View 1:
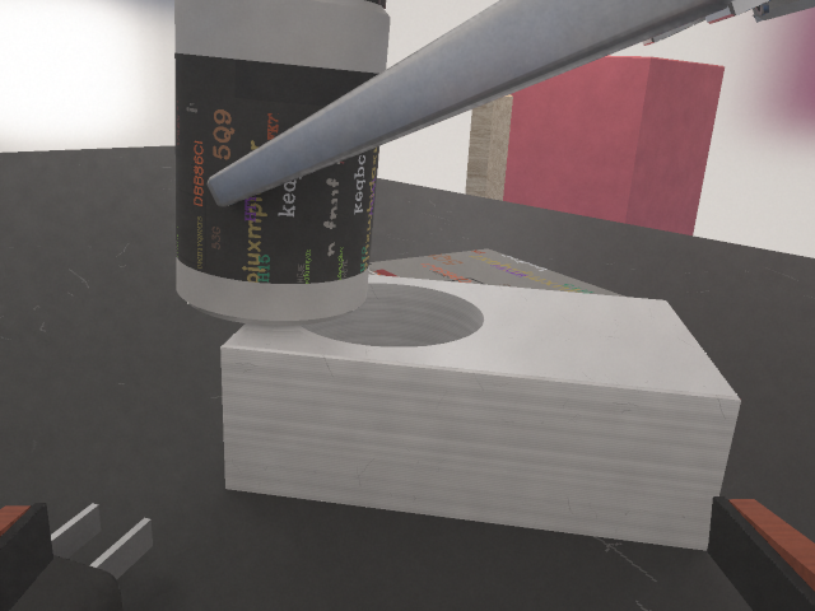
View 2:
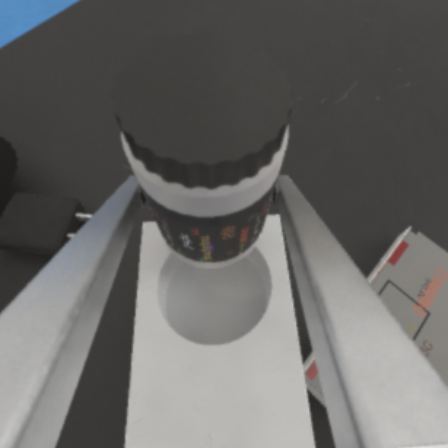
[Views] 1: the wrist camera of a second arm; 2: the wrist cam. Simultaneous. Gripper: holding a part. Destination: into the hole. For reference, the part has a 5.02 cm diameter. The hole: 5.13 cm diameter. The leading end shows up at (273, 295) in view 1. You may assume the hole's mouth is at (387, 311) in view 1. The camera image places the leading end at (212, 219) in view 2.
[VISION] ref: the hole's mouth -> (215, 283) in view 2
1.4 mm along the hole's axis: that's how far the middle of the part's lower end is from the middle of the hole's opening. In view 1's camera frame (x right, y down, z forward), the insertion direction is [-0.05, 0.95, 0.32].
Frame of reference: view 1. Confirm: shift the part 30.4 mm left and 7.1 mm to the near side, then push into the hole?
Not yet. That move goes the wrong way. Swing the part's back end 3° left, pivoting on its leading end. Move the part 30.4 mm right and 7.1 mm to the near side. Then slide it straight in.
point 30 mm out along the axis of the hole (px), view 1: (392, 198)
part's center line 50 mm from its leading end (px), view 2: (209, 164)
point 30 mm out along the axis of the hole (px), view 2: (213, 260)
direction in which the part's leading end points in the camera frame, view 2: [-0.09, 0.48, 0.87]
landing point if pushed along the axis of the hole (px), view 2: (213, 220)
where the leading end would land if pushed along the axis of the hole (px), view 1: (273, 300)

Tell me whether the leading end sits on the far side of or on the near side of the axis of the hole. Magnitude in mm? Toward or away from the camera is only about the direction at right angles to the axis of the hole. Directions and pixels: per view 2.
far side, 31.2 mm

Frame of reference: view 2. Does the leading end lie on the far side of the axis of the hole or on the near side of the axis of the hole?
far side
